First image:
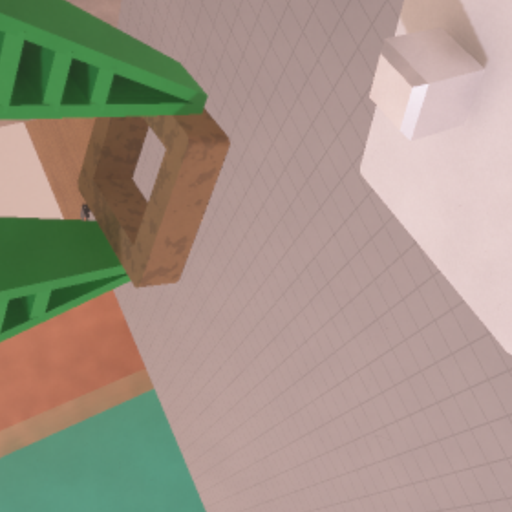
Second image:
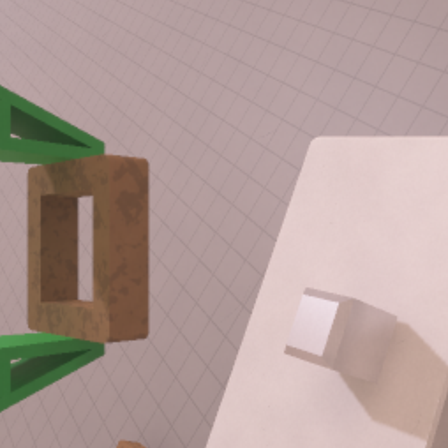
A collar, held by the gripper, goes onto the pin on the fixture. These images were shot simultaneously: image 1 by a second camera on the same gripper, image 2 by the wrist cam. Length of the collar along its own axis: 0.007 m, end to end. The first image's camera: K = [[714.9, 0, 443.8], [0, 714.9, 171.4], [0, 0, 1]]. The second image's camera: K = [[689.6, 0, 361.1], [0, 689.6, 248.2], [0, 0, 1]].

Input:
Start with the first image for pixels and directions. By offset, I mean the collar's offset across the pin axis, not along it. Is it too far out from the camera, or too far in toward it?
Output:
Too far in toward the camera, 2.1 mm.
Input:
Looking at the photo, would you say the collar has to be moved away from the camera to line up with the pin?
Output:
Yes
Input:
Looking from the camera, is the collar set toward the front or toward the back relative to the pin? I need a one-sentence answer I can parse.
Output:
It is set toward the front.
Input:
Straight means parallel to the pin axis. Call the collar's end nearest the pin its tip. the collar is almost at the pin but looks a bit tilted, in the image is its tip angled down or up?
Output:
its tip is angled down.
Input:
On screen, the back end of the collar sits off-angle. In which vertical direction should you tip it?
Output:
Down
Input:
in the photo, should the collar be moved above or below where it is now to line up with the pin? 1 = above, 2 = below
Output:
1
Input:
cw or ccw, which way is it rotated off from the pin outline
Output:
ccw
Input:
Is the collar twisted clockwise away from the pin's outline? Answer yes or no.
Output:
No
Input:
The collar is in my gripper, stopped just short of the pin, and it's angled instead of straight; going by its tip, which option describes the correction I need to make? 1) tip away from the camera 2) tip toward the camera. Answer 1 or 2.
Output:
2
